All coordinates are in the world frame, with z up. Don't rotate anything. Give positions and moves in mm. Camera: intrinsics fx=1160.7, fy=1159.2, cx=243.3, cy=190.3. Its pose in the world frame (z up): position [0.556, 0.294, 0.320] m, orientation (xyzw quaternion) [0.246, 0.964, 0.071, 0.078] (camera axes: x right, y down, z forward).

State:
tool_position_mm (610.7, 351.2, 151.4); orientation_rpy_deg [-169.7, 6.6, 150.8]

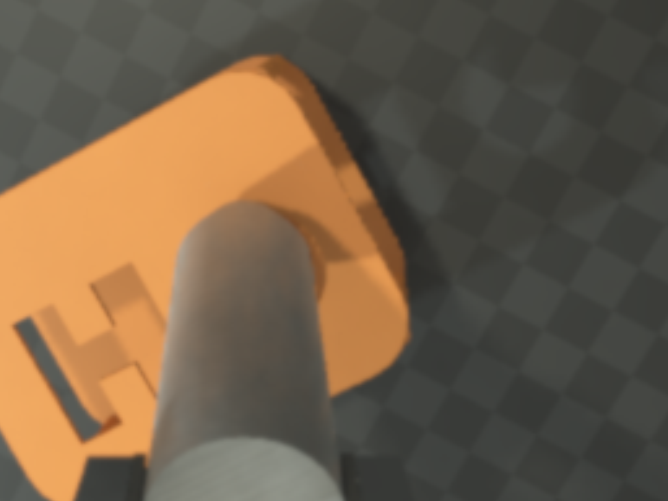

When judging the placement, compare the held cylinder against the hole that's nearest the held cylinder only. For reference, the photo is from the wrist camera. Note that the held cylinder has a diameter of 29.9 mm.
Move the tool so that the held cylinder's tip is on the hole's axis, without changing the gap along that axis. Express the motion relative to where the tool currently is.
(1.0, 10.0, 0.0)
